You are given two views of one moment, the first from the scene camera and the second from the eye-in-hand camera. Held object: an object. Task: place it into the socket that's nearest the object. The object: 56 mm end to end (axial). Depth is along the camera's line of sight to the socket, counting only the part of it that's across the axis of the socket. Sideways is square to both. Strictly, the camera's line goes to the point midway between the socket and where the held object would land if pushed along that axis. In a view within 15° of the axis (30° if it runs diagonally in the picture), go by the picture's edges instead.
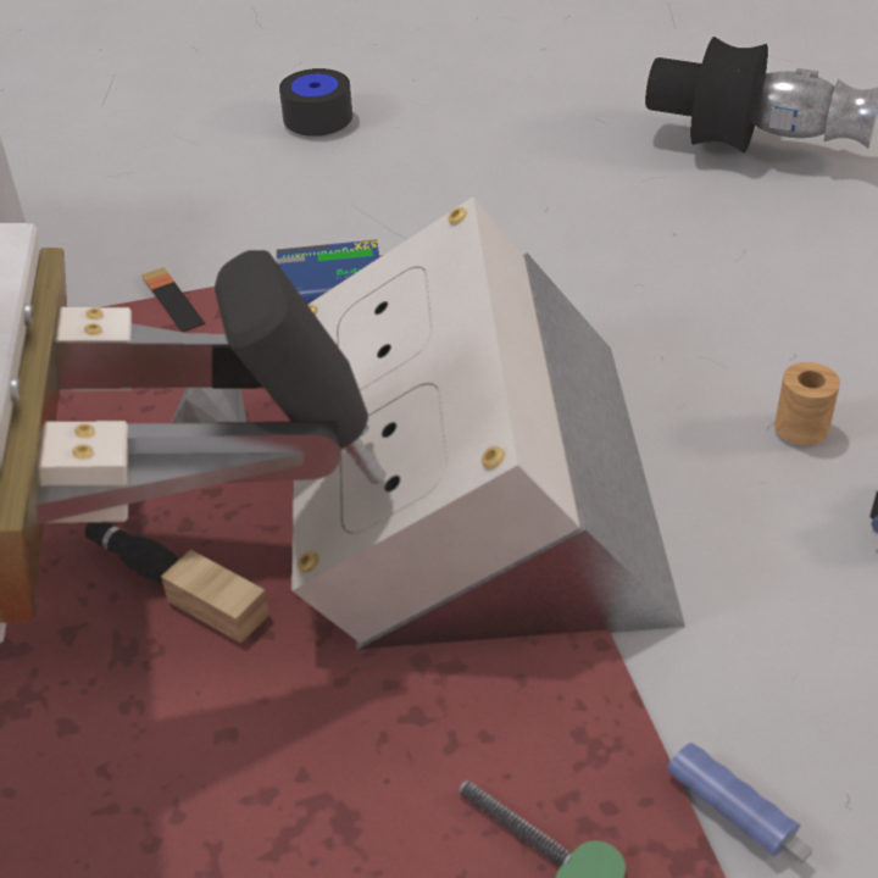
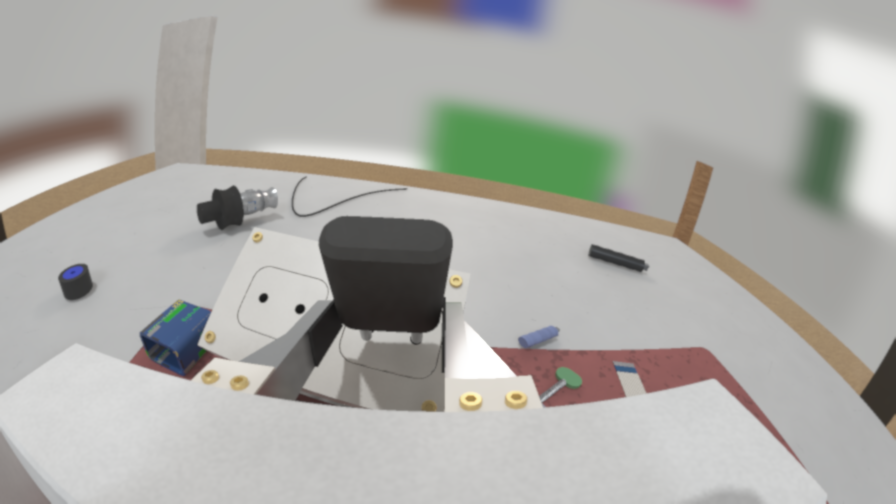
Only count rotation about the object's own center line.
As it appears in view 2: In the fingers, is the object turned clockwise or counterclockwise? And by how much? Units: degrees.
counterclockwise, 2 deg

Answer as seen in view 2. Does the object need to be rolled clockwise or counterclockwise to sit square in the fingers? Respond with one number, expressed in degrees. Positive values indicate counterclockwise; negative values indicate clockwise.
-2

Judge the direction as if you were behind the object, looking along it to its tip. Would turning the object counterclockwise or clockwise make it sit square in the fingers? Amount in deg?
clockwise, 2 deg
